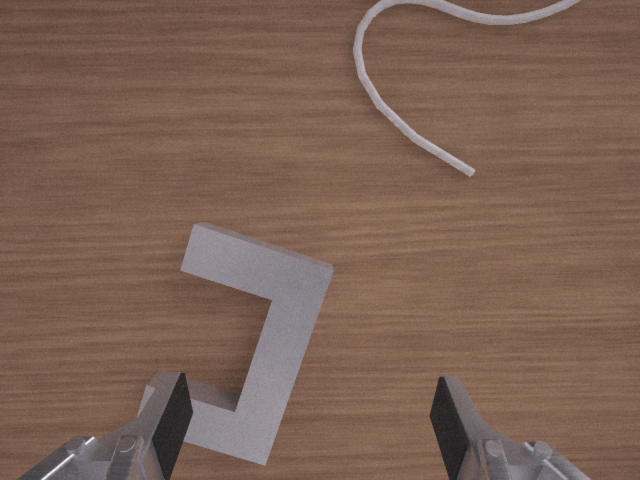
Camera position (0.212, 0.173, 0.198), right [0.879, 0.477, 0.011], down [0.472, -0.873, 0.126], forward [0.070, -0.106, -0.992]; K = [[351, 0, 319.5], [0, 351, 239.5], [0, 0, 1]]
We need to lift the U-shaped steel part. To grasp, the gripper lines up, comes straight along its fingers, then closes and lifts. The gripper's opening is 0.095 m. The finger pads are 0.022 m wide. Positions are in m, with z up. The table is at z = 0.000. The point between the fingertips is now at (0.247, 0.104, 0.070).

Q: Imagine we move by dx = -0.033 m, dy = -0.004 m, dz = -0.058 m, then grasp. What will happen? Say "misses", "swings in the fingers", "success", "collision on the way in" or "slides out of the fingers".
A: success

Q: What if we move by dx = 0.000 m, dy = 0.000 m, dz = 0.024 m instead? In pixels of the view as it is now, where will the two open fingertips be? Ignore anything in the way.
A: (163, 434) and (458, 438)

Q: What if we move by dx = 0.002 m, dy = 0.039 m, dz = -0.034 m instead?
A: (256, 286) and (457, 289)

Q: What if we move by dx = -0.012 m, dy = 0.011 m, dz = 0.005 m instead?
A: (167, 360) and (424, 364)

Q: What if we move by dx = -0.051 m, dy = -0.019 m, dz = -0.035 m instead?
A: (102, 338) and (299, 341)

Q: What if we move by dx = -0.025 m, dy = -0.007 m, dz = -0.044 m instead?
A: (170, 335) and (357, 338)
